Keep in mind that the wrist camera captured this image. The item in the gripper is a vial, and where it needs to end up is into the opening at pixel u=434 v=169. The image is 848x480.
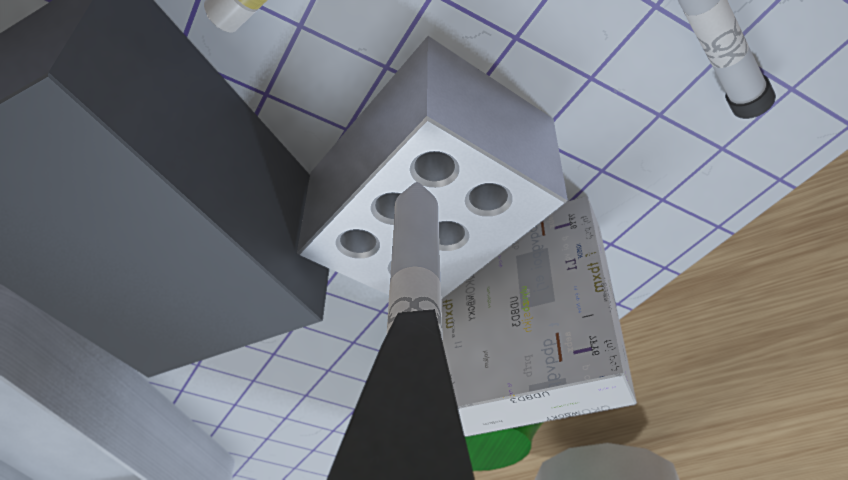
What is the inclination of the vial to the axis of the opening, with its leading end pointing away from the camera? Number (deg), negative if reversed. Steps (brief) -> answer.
Leading end at [416, 186]
30 mm back along its center line: [415, 254]
If it were straight, that would be at [414, 276]
The difference has a component of 19.1 px nearer to the camera
At about 2.79 px/mm, that's 19.1 / 2.79 = 6.8 mm
Its rear end leans asin(6.8 / 30) = 13° that way, so its leading end points further from the camera
So: 13
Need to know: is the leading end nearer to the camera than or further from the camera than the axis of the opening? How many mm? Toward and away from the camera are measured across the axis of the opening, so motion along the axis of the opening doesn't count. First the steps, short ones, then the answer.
Leading end at [416, 186], opening at [434, 169]
Gap along the axis ≈ 13.4 mm
Pushed straight in, it lands at [417, 152]
Its miss has a component of 17.2 px nearer to the camera
Scale that way ≈ 2.71 px/mm
Offset = 17.2 / 2.71 = 6.3 mm
So: 6.3 mm nearer
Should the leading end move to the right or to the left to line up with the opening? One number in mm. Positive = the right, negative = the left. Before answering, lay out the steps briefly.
Leading end at [416, 186], opening at [434, 169]
Gap along the axis ≈ 13.4 mm
Pushed straight in, it lands at [417, 152]
Its miss has a component of 17.2 px to the left
Scale that way ≈ 3.62 px/mm
Offset = 17.2 / 3.62 = 4.8 mm
So: 4.8
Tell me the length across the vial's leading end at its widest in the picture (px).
10
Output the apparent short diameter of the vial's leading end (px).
9
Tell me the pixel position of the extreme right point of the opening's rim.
[455, 170]
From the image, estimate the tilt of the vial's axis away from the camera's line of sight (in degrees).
31
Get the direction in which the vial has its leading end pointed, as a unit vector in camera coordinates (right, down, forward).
[0.00, -0.57, 0.82]
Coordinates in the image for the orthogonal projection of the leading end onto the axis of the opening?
[434, 203]
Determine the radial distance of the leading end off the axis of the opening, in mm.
7.9
